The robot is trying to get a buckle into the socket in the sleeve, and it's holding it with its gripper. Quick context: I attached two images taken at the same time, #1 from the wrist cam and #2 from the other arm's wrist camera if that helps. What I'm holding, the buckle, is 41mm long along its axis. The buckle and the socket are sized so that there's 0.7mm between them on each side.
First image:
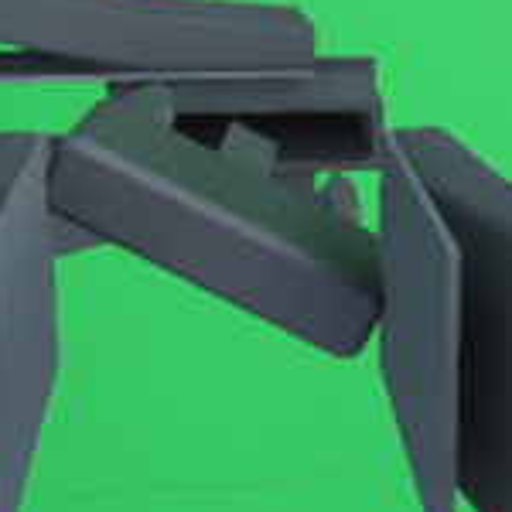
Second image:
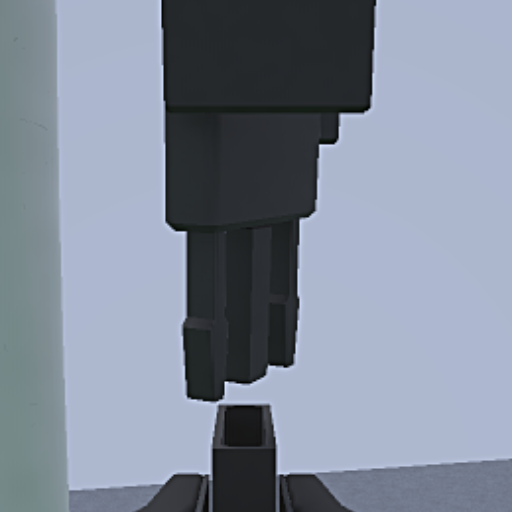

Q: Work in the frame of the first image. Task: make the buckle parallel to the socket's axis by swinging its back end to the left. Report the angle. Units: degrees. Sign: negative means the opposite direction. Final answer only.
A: -6
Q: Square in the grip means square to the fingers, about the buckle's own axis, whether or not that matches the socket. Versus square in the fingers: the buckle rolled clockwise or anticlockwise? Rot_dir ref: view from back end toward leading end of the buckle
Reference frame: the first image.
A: clockwise
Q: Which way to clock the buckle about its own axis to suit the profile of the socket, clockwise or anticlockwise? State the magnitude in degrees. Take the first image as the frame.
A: anticlockwise, 27 deg
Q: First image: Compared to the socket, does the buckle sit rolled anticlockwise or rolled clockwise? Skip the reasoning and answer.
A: clockwise
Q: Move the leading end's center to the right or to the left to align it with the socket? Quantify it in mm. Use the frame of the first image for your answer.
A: 0 mm
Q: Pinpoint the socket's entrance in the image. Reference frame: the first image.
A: [244, 137]
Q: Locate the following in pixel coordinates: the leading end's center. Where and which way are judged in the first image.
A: [245, 148]
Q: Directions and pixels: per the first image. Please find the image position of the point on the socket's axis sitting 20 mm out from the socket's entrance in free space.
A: [248, 174]
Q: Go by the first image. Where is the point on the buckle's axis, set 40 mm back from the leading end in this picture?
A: [210, 249]
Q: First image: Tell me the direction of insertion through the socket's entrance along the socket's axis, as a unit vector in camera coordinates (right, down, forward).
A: [0.00, -0.20, 0.98]
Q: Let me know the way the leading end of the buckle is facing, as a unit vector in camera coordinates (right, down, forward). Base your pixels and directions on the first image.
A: [0.10, -0.22, 0.97]
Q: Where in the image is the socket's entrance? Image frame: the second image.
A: [244, 423]
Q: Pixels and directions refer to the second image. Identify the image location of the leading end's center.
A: [244, 379]
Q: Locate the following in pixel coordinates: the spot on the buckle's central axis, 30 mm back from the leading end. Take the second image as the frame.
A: [248, 157]
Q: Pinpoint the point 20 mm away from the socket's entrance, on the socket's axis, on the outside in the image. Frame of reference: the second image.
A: [244, 283]
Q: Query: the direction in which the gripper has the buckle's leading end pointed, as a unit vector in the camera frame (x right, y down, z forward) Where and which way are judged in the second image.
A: [-0.02, 0.93, 0.36]
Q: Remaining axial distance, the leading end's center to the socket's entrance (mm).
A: 6 mm
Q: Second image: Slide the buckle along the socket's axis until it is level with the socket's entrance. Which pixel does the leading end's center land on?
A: [244, 423]
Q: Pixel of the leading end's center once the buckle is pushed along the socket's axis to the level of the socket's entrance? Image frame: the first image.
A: [244, 137]
